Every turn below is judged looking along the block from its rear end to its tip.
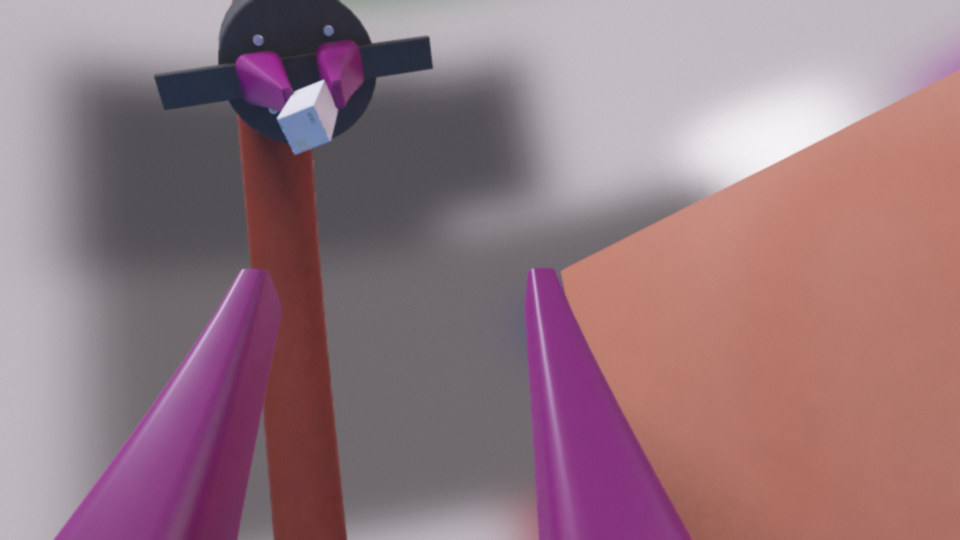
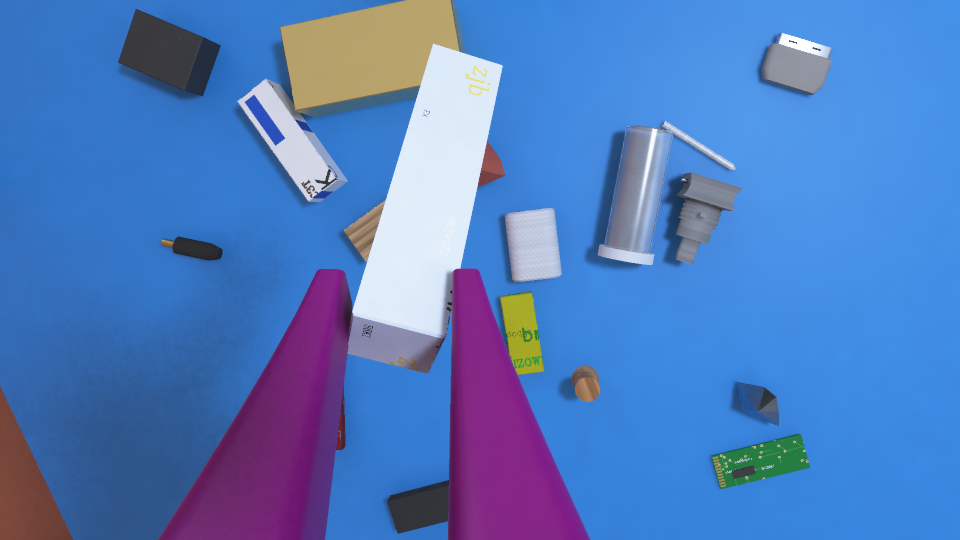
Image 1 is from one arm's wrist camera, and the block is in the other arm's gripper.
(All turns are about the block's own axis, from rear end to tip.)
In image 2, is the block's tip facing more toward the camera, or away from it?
away

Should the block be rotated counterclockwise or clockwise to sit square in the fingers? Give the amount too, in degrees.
counterclockwise, 14°
